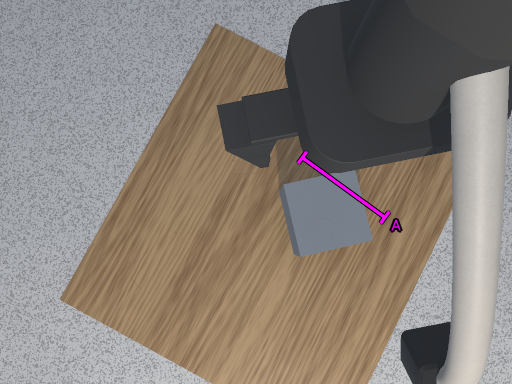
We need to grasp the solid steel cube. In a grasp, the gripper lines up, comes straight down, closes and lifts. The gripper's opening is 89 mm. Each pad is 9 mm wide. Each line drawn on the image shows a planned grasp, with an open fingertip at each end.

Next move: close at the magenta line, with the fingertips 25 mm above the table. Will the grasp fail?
Yes.
